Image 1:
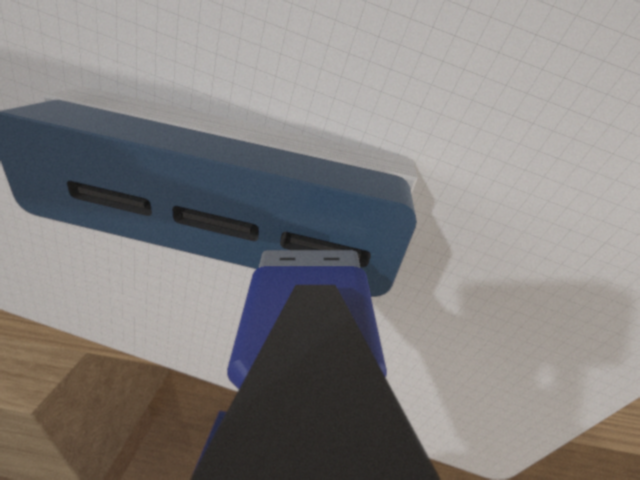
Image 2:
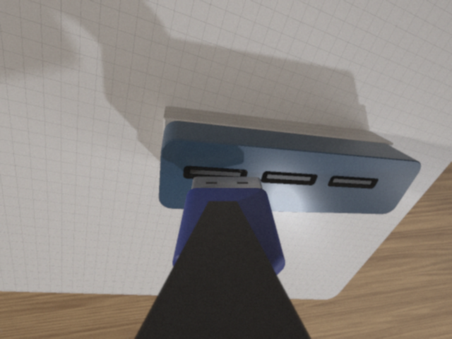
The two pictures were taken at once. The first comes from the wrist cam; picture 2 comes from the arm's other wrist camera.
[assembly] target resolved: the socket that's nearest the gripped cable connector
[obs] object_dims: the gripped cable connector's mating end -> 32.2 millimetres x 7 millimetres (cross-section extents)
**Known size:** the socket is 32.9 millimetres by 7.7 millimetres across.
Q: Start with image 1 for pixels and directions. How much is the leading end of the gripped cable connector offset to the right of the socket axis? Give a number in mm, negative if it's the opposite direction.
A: -4.2
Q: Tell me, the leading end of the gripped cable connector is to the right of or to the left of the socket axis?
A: Left
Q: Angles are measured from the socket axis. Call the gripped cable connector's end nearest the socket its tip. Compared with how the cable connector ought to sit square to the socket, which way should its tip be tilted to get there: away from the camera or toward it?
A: Toward it
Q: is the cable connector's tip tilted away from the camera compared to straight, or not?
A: yes
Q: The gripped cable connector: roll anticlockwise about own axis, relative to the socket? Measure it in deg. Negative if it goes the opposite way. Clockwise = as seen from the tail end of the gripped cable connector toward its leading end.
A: 10
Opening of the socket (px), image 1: (324, 249)
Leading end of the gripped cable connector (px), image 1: (309, 258)
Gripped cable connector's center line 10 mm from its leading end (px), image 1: (309, 277)
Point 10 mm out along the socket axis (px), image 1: (320, 266)
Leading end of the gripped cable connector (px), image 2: (226, 182)
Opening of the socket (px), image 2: (216, 174)
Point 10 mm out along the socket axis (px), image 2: (219, 185)
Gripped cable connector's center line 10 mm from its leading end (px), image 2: (227, 195)
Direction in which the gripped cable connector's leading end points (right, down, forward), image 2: [0.00, -0.51, 0.86]
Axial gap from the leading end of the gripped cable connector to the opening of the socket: 7.5 mm
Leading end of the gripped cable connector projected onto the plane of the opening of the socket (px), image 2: (224, 174)
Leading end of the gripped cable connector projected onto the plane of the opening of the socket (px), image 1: (313, 246)
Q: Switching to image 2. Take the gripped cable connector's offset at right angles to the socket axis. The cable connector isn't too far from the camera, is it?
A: Yes, it is.
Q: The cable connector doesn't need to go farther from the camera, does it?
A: No, it doesn't.
